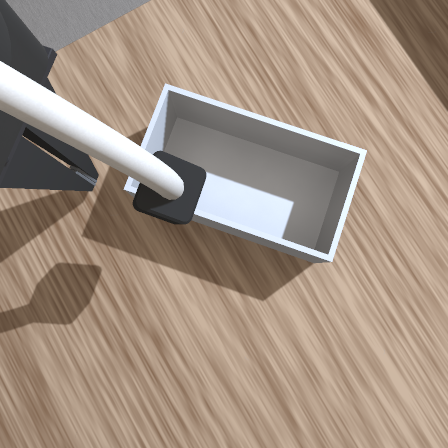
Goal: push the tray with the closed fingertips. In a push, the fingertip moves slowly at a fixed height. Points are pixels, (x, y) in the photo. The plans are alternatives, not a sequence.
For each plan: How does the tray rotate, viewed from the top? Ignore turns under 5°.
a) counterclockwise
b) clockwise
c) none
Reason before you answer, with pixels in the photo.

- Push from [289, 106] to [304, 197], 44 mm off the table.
Center of mass: [243, 180]
Looking along the push, its line passes 40 mm left of the center of mass.
Pushing on the left turns it clockwise.
Answer: b

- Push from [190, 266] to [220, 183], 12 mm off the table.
Center of mass: [243, 180]
Looking along the push, its line passes 18 mm left of the center of mass.
Pushing on the left turns it clockwise.
Answer: b

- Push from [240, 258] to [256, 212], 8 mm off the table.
Center of mass: [243, 180]
Looking along the push, its line passes 18 mm right of the center of mass.
Pushing on the right turns it counterclockwise.
Answer: a

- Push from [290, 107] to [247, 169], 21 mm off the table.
Center of mass: [243, 180]
Looking along the push, its line passes 2 mm right of the center of mass.
That leaves almost no lever to turn it.
Answer: c

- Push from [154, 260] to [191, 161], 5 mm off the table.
Center of mass: [243, 180]
Looking along the push, its line passes 48 mm left of the center of mass.
Pushing on the left turns it clockwise.
Answer: b
